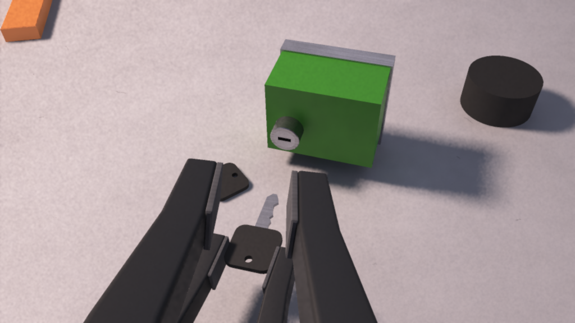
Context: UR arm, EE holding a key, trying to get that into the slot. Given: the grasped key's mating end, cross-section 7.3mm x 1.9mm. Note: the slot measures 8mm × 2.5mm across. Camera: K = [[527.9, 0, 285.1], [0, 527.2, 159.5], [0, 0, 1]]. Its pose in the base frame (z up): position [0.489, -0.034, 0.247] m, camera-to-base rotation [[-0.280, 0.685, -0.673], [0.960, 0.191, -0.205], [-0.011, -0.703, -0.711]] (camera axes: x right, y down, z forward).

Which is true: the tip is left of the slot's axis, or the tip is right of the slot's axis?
Right

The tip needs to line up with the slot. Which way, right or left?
Left

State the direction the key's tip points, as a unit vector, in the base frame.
[-1.00, 0.00, 0.00]

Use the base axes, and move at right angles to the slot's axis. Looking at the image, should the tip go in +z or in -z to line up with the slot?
+z

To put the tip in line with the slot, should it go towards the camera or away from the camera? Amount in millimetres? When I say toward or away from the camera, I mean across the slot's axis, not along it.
Towards, 0.5 mm

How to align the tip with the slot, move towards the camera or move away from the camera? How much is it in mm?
Towards, 0.5 mm

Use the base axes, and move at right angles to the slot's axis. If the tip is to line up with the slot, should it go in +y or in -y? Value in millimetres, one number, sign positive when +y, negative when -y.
-6.8

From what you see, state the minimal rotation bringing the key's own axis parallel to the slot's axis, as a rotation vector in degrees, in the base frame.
[0, 0, 0]
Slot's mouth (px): [284, 139]
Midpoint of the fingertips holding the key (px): [253, 248]
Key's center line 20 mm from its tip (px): [263, 223]
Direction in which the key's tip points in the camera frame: [0.28, -0.68, 0.67]
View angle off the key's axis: 51.7°
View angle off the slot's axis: 45.7°

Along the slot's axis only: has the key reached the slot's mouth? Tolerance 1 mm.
No
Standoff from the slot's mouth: 41.3 mm
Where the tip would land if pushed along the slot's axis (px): [295, 144]
